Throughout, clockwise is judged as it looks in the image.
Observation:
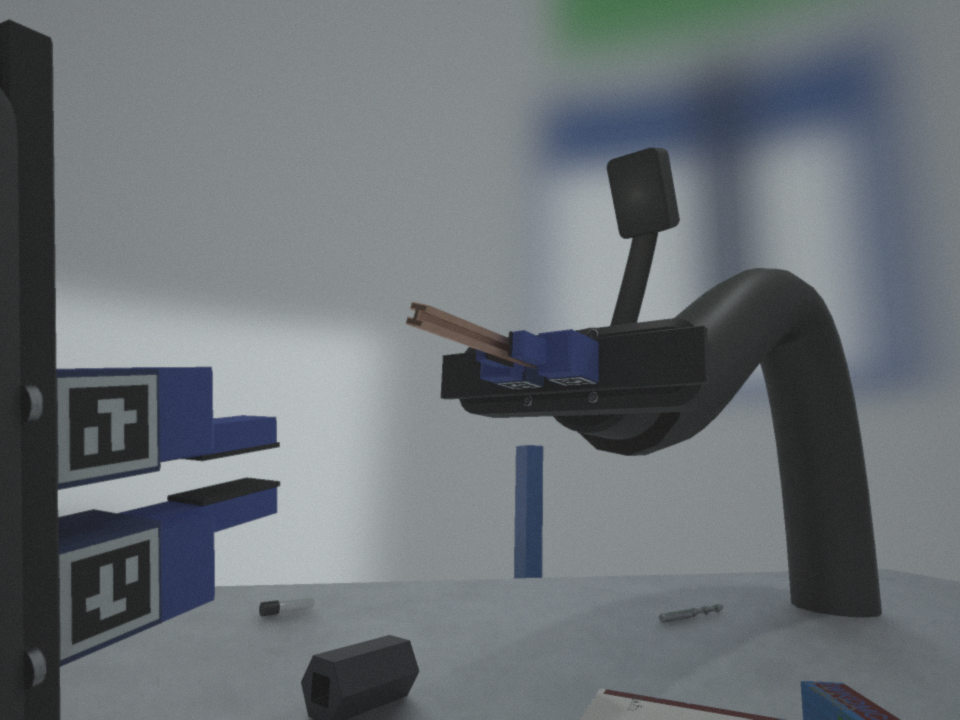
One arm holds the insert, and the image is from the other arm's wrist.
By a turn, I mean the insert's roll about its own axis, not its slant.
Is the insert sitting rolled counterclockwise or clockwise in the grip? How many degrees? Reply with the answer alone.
Clockwise, 17 deg
